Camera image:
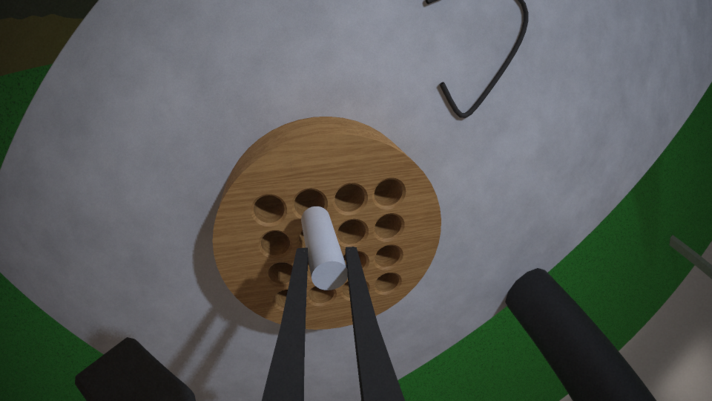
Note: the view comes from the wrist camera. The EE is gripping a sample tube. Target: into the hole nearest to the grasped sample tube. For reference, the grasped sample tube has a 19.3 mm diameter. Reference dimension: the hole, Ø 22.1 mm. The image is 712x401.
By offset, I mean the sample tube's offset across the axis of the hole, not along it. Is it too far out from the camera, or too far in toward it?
Too far out from the camera, 2.5 mm.
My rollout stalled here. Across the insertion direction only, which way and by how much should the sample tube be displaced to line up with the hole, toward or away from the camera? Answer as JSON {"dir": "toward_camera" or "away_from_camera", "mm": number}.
{"dir": "toward_camera", "mm": 2.5}
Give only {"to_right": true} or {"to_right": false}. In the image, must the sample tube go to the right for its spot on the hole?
{"to_right": false}
